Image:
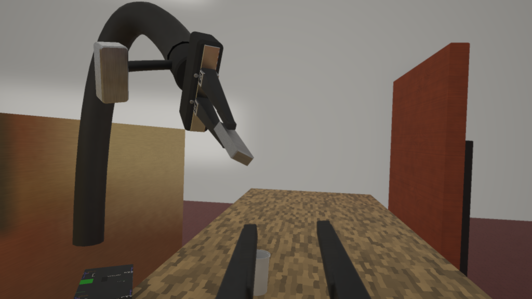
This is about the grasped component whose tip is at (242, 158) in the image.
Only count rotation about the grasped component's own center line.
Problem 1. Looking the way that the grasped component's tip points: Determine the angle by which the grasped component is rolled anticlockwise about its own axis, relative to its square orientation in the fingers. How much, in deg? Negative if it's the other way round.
+25

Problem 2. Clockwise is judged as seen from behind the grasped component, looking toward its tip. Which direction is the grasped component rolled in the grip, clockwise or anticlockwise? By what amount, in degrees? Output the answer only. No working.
anticlockwise, 25°
